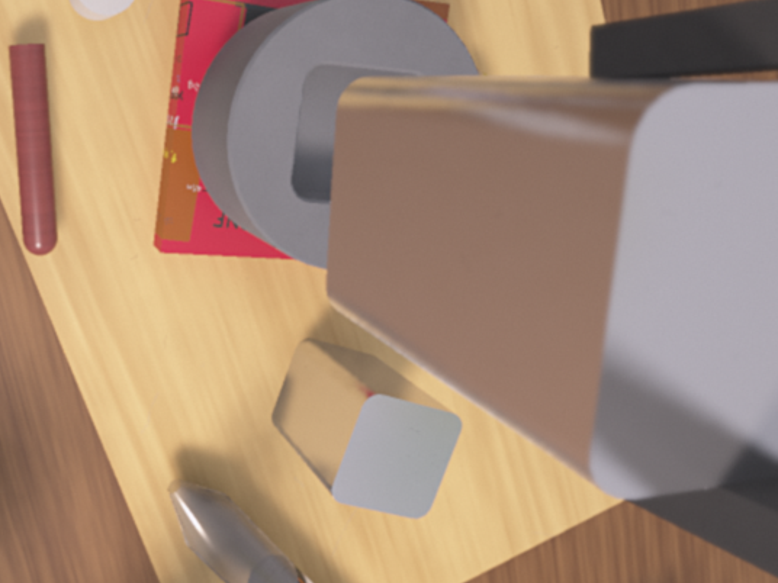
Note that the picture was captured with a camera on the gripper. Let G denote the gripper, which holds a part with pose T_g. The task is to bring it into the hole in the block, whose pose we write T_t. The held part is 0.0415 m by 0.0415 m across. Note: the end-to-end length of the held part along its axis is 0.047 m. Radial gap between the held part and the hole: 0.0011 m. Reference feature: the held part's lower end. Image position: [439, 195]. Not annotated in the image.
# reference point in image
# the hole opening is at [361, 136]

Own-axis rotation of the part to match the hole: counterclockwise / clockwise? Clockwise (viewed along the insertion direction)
clockwise
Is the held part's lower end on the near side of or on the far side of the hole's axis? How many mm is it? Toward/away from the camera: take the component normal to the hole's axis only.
near side, 40.6 mm
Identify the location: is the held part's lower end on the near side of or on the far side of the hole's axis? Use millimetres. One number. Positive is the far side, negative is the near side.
-40.6
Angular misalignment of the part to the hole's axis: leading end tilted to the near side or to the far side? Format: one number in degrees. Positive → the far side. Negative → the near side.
-1
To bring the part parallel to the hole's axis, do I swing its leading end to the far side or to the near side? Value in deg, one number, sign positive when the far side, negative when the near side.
1
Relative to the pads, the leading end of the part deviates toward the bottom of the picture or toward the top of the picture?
up
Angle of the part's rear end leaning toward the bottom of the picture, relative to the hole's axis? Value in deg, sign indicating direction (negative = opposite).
1
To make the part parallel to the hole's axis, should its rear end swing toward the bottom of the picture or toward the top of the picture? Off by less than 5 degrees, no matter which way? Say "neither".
neither
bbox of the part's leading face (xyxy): [323, 75, 555, 317]
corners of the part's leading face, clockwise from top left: [338, 76], [555, 75], [529, 301], [323, 317]
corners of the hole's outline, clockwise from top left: [308, 61], [432, 75], [411, 206], [290, 198]
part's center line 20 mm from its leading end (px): [543, 224]
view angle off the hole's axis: 34 degrees
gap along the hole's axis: 86.5 mm
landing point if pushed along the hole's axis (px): [239, 143]
